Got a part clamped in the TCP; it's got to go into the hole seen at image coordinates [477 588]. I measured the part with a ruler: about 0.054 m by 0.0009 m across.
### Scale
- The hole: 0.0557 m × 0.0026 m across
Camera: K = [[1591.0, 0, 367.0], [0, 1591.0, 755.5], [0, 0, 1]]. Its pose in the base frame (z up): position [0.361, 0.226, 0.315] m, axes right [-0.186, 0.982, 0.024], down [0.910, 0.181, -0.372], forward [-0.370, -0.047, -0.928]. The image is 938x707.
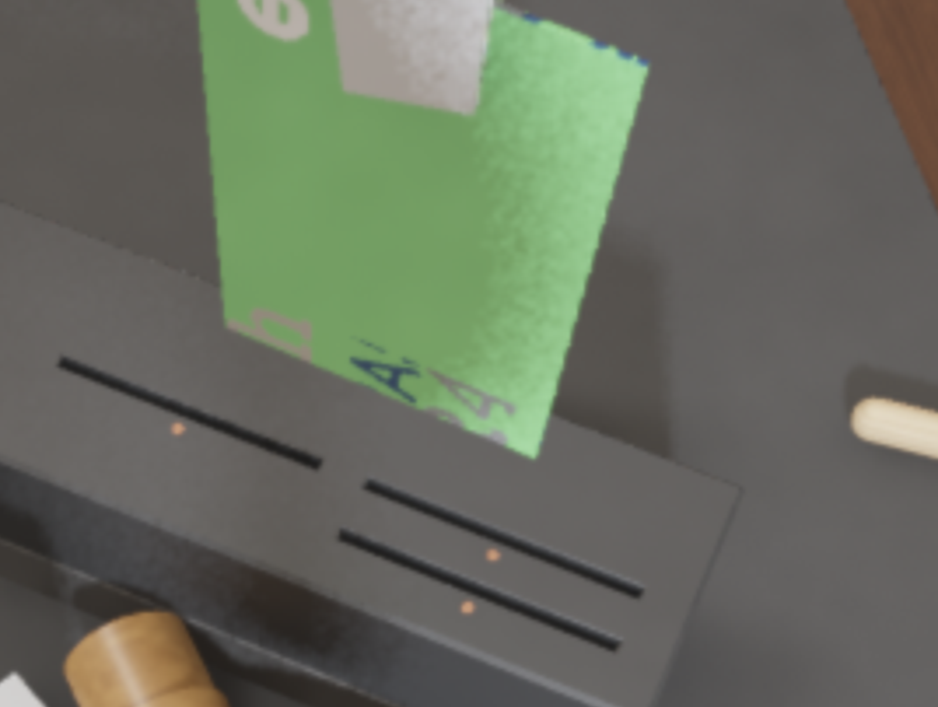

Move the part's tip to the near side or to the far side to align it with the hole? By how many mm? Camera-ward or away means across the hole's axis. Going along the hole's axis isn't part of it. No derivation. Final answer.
Near side, 8.3 mm
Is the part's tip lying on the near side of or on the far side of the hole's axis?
Far side
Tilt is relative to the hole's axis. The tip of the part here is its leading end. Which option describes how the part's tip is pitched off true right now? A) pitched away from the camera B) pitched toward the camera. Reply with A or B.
A
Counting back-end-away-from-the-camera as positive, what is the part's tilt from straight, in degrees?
-4 degrees
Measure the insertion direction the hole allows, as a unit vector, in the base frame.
[0.00, 0.00, -1.00]
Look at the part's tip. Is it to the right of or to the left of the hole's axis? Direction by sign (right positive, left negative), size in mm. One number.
-20.5
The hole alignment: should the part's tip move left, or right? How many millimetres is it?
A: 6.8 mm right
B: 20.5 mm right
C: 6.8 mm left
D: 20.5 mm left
B
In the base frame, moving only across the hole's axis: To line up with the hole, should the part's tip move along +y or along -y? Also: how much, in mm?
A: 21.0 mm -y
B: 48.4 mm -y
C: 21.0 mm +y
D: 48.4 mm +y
C
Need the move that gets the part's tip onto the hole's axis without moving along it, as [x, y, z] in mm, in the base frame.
[6.8, 21.0, 0.0]
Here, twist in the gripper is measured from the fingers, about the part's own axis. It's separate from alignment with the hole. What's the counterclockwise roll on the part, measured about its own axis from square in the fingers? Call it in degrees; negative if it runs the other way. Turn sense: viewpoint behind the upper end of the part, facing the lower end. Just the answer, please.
-11
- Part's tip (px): [379, 389]
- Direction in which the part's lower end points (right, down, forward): [-0.04, 0.30, 0.95]
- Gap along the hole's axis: 46.6 mm
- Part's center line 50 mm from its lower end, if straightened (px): [391, 164]
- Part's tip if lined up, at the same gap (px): [503, 448]
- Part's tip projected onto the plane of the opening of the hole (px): [371, 536]
